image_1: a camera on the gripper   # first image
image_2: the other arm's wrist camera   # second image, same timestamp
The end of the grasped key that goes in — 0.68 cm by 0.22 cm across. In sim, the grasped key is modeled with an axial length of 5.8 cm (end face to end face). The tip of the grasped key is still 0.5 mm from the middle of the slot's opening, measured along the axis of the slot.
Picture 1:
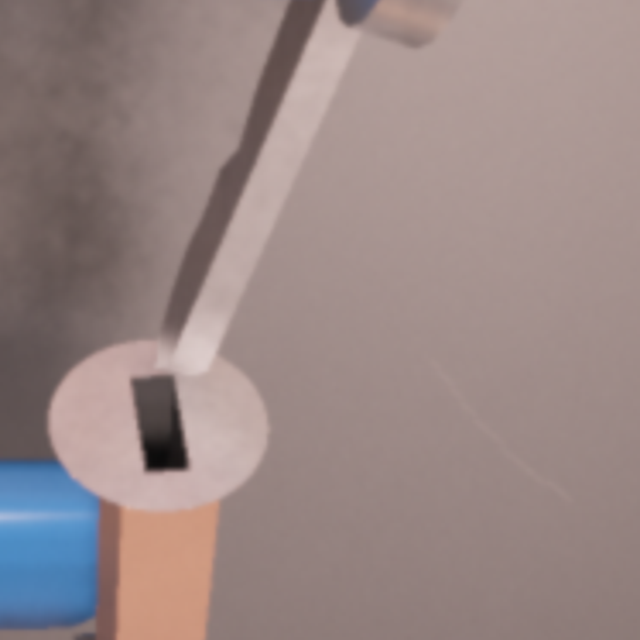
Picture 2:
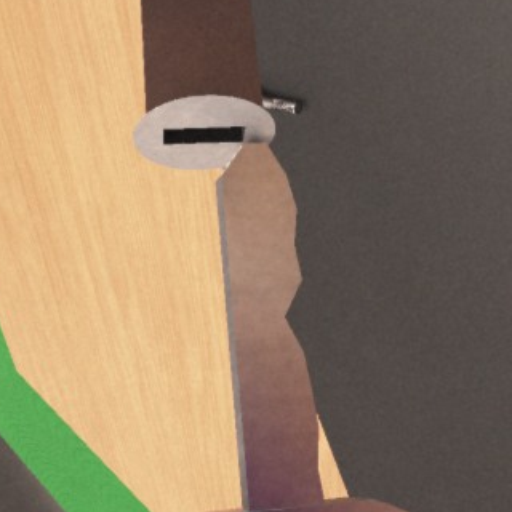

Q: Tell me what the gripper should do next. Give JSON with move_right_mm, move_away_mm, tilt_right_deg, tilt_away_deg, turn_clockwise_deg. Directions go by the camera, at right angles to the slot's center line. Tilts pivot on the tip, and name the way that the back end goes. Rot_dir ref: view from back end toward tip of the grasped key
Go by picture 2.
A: {"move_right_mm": -4.2, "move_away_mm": -2.0, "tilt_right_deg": 0, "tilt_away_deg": -15, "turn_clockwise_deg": -9}
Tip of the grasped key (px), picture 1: [174, 359]
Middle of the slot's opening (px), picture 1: [159, 423]
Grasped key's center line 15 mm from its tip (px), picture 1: [253, 177]
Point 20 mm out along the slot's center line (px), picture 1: [174, 176]
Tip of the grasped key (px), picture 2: [251, 146]
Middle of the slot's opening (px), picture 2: [203, 135]
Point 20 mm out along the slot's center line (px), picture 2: [221, 350]
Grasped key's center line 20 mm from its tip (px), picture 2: [272, 368]
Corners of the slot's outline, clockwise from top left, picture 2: [163, 128], [245, 125], [243, 141], [163, 144]
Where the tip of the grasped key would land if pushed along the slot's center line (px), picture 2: [251, 141]
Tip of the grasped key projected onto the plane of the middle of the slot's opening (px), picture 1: [174, 364]

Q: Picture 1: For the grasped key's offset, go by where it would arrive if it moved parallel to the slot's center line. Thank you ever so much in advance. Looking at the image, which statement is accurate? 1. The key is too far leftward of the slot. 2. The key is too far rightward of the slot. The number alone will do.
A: 2
